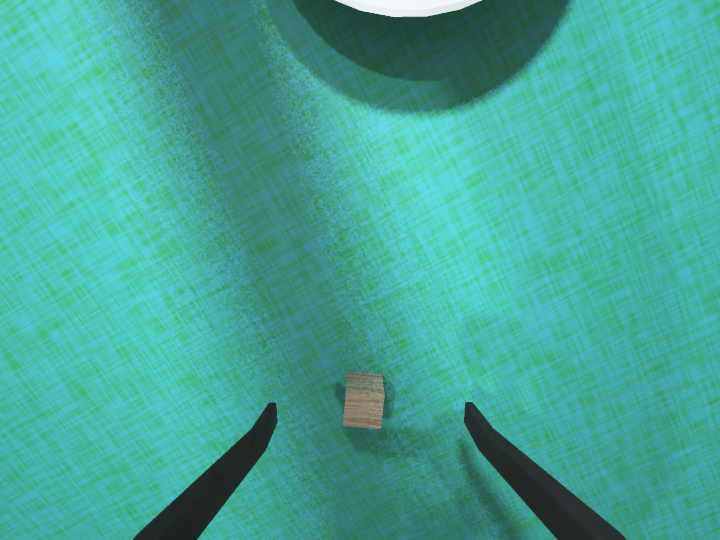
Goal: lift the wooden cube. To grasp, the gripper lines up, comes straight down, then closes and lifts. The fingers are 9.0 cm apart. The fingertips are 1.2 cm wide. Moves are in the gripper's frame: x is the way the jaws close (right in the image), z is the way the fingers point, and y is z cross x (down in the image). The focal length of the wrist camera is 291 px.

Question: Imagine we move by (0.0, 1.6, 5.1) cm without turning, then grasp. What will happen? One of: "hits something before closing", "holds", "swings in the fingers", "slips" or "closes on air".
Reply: holds

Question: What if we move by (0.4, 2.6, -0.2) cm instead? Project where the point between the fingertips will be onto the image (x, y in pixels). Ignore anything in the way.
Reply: (378, 464)

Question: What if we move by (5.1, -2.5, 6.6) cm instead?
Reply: (441, 318)

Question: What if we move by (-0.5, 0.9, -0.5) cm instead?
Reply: (359, 436)

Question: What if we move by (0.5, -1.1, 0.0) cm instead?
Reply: (380, 391)
